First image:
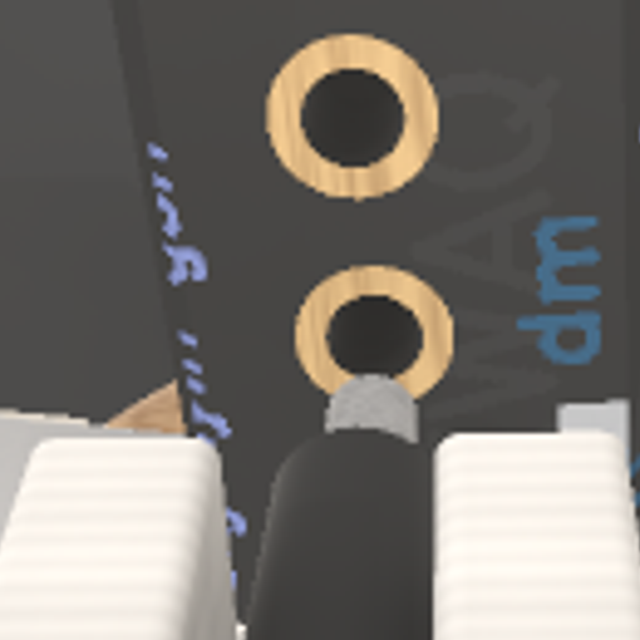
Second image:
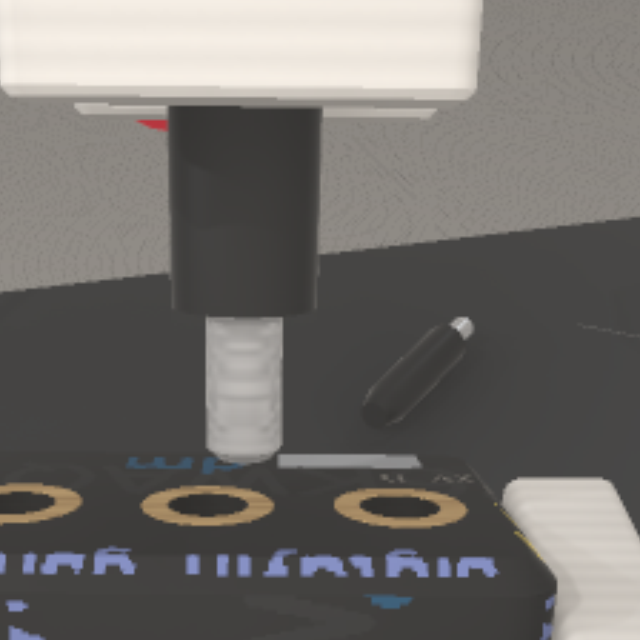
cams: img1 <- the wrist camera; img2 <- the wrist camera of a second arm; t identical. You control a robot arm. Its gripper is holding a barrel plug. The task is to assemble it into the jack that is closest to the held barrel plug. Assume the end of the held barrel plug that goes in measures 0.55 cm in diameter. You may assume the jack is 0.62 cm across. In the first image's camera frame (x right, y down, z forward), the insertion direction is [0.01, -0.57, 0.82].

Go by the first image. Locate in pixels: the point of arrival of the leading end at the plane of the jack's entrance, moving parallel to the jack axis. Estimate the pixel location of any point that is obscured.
[375, 376]

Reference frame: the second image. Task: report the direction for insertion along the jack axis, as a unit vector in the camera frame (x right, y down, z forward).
[-0.01, 0.94, 0.34]

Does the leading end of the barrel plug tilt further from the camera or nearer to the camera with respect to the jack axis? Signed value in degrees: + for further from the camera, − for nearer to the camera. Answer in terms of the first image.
0

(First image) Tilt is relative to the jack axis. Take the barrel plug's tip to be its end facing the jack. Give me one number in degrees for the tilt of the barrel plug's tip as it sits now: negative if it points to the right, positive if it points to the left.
-2°

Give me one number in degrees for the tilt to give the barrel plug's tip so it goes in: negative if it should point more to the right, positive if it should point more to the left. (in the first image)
+2°

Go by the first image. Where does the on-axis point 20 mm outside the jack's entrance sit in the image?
[363, 514]

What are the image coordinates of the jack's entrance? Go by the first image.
[374, 338]

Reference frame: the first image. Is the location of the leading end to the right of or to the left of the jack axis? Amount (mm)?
right, 0.2 mm

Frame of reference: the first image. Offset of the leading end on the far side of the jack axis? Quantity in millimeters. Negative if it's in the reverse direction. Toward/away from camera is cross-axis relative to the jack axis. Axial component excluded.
2.7

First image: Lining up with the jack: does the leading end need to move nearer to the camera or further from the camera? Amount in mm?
nearer, 2.7 mm

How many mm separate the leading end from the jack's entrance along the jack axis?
3.9 mm

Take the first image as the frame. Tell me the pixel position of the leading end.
[373, 406]

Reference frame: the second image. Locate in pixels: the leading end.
[243, 456]

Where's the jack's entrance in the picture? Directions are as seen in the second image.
[207, 504]

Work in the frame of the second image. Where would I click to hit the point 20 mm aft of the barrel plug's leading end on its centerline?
[244, 171]

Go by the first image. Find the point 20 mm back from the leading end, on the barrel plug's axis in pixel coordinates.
[350, 596]

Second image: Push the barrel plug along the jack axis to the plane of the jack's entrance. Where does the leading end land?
[243, 506]

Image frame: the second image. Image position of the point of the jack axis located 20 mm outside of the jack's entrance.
[206, 229]

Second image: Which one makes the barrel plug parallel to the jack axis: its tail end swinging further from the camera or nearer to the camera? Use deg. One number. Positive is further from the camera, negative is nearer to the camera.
2
